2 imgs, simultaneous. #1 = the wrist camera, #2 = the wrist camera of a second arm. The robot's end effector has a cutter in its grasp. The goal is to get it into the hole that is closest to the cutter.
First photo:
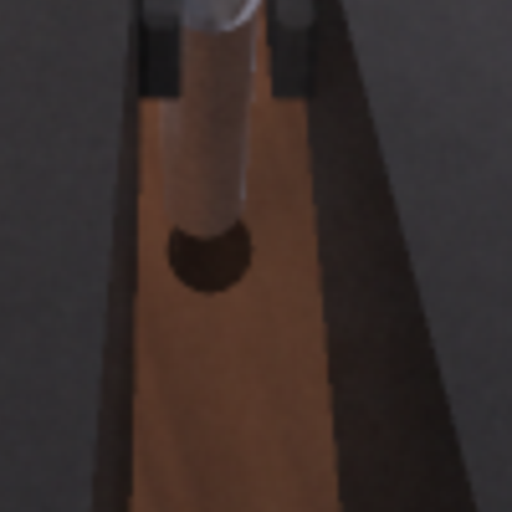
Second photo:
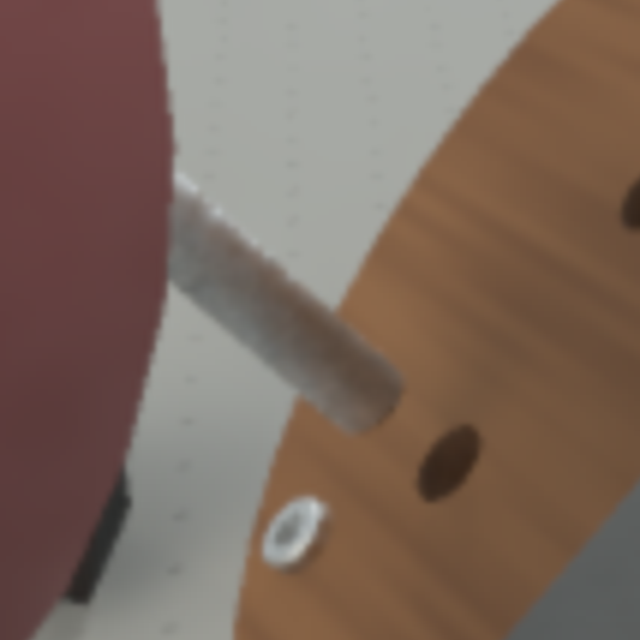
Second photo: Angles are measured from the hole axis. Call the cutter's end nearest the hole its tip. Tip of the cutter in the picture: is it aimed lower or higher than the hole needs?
lower
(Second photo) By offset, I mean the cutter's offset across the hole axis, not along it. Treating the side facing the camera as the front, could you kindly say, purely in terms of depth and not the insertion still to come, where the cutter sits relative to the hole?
Behind it
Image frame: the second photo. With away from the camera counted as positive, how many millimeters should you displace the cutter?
-1.4 mm
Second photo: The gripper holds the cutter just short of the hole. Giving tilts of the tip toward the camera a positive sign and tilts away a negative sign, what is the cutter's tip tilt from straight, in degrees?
+2°
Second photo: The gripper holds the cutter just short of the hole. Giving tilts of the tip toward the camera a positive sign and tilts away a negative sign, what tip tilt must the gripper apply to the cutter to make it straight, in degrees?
-2°
